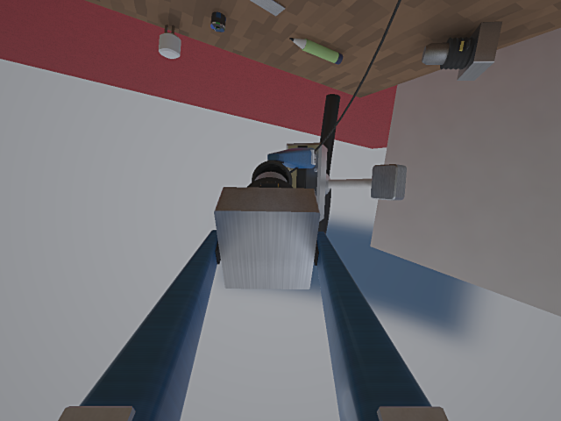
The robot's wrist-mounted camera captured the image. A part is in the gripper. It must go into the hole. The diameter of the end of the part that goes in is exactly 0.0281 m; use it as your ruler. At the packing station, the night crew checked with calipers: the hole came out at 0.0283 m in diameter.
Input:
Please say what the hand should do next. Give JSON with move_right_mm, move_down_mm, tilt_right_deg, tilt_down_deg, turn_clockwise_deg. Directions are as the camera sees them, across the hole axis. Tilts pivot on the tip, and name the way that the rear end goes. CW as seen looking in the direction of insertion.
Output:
{"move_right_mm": 0.0, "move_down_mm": -2.3, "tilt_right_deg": -2, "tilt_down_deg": -29, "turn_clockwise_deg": 0}

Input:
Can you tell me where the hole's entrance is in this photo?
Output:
[271, 180]

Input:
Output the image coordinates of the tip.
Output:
[270, 183]

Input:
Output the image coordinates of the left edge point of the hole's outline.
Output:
[254, 180]

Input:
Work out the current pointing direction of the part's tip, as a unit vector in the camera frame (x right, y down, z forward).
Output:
[-0.01, -0.56, 0.83]

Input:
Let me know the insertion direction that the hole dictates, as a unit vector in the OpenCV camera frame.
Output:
[0.02, -0.10, 0.99]

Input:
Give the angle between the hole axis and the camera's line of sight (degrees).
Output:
4°

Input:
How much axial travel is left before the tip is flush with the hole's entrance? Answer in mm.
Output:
Hard to tell from nearly end-on: about 0 to 21 mm. A look from the side would settle it.

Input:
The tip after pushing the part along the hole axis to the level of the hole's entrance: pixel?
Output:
[271, 183]

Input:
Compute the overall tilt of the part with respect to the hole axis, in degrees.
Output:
29°
